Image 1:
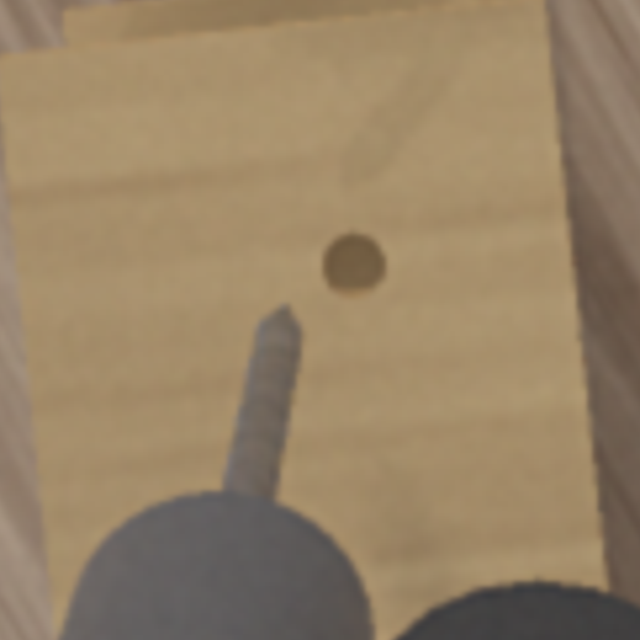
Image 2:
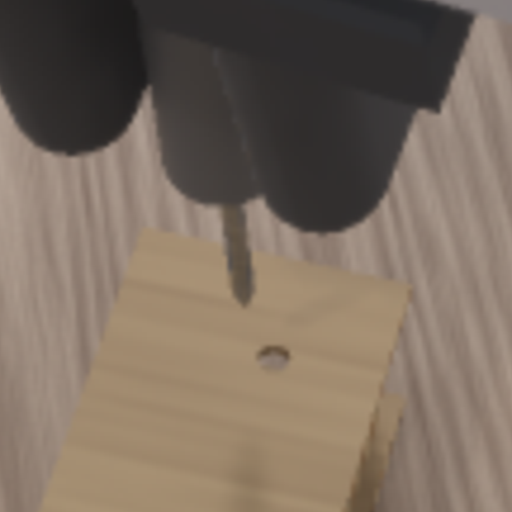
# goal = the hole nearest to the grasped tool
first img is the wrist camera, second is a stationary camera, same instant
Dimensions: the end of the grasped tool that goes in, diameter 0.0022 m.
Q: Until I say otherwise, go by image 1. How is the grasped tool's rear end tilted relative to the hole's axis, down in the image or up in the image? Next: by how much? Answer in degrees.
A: down, 9.6°

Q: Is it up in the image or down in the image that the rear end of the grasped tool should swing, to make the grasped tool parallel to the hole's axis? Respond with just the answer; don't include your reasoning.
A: up
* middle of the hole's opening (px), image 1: [354, 265]
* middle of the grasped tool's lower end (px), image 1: [284, 307]
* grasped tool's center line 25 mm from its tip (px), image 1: [233, 572]
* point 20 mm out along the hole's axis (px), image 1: [324, 367]
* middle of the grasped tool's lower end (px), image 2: [245, 306]
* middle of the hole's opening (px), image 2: [273, 358]
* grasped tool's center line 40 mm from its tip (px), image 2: [216, 88]
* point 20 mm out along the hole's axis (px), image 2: [273, 232]
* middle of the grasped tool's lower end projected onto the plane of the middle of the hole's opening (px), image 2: [246, 352]
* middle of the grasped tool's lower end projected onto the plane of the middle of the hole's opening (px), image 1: [298, 271]

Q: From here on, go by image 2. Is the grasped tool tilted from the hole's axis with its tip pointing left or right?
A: right

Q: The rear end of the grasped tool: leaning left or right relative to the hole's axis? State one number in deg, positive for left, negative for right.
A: +3.0
